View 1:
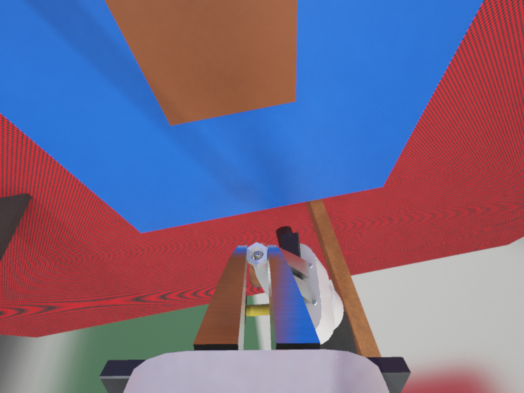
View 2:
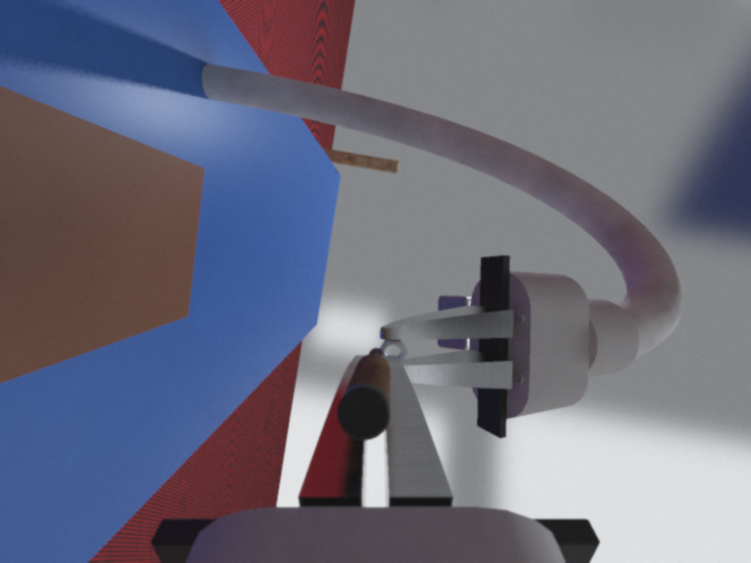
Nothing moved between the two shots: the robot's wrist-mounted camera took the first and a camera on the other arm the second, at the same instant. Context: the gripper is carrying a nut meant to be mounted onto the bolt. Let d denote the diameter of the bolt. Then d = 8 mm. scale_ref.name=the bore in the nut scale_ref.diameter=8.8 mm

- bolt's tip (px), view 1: (257,250)
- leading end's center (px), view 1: (258,257)
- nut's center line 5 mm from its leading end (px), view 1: (257,254)
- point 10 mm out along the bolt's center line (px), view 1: (257,244)
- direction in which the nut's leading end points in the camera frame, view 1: [0.11, 0.56, 0.82]
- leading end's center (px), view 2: (393,353)
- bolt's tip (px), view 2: (376,355)
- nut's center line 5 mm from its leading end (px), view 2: (392,350)
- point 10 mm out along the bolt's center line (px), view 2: (377,351)
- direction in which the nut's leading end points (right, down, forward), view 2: [-0.05, 0.11, -0.99]
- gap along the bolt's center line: 9.2 mm
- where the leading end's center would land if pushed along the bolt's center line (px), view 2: (393,357)
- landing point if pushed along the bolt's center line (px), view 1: (257,261)
